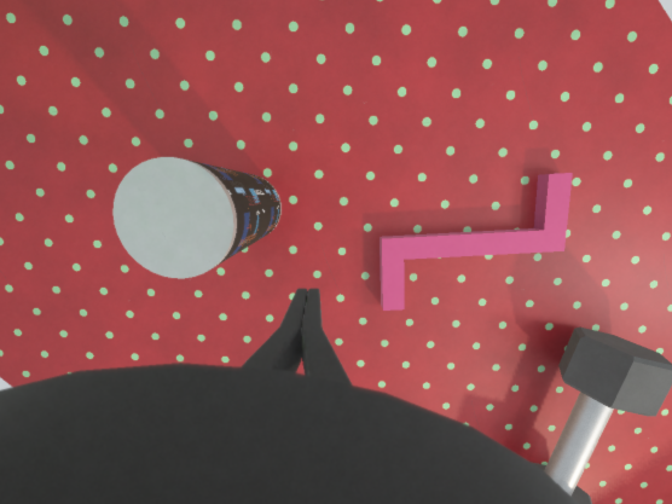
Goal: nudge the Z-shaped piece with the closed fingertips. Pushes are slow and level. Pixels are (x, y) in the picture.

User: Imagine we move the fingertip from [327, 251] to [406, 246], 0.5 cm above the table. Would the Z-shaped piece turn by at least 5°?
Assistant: No.
